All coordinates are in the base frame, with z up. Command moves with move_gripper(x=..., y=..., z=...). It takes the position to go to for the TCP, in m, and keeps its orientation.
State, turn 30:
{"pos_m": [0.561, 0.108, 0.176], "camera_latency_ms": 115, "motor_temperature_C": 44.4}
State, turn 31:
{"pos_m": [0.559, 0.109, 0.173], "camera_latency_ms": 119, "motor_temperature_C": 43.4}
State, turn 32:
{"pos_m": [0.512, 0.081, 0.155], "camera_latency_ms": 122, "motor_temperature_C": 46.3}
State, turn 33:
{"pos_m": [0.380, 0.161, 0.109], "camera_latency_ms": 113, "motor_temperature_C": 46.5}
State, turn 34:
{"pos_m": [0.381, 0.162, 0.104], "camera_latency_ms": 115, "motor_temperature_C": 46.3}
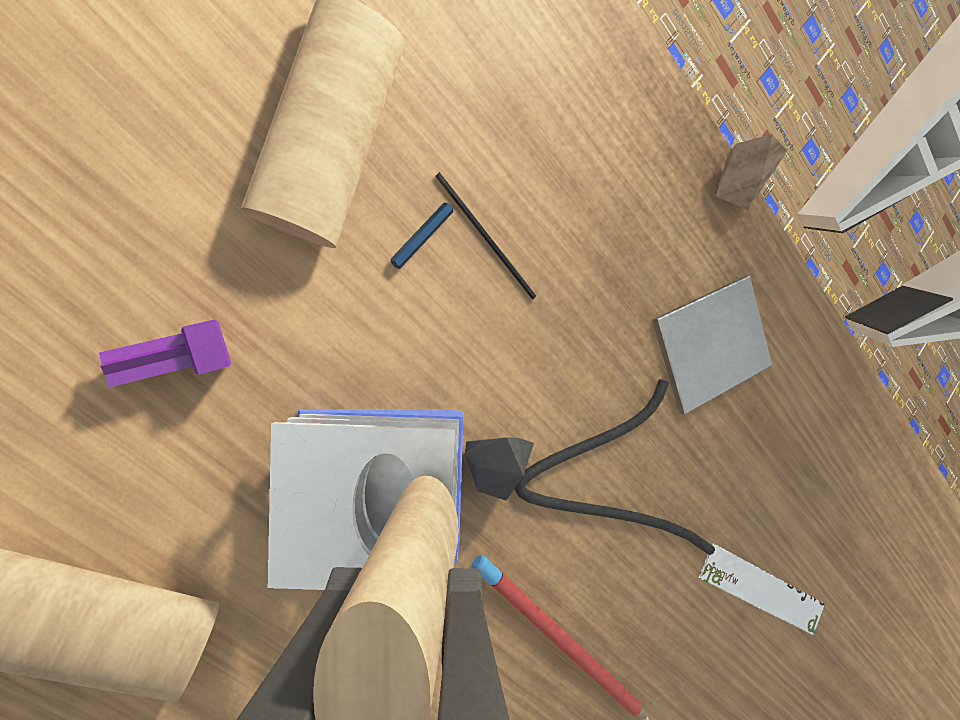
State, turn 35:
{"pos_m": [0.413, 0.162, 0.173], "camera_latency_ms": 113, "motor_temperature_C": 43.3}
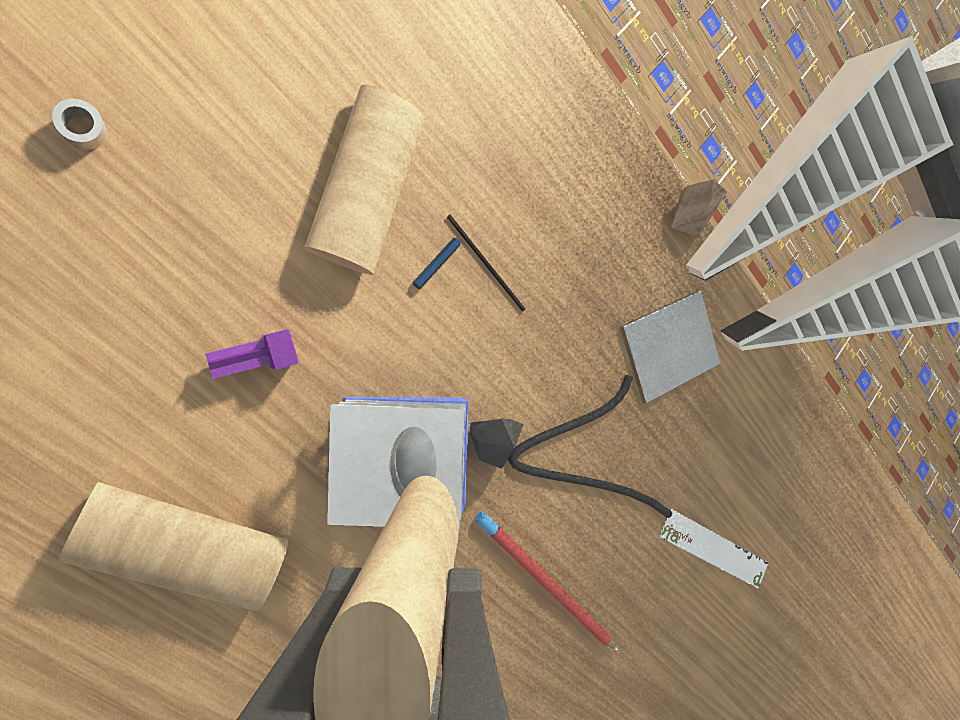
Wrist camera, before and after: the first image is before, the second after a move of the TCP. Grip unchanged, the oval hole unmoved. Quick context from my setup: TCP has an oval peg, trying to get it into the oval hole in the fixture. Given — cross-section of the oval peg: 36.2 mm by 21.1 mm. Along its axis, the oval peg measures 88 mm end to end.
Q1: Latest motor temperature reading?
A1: 43.3 C
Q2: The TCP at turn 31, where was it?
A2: [0.559, 0.109, 0.173]
